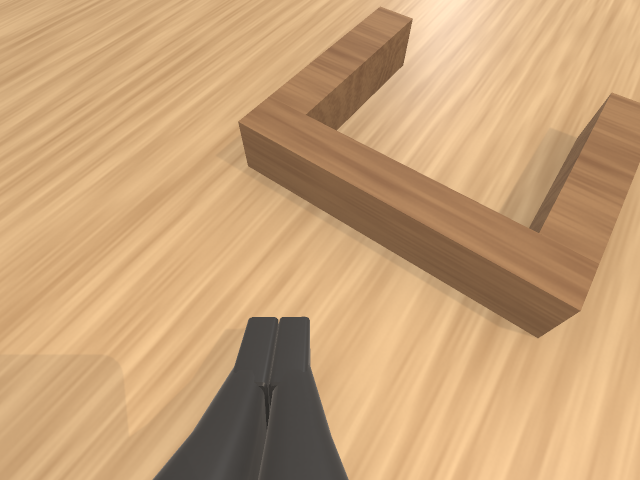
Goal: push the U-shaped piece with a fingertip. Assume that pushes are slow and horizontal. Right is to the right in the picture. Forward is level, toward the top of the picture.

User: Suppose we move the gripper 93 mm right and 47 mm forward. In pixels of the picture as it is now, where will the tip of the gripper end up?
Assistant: [564, 206]

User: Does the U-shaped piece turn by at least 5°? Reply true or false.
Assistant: true
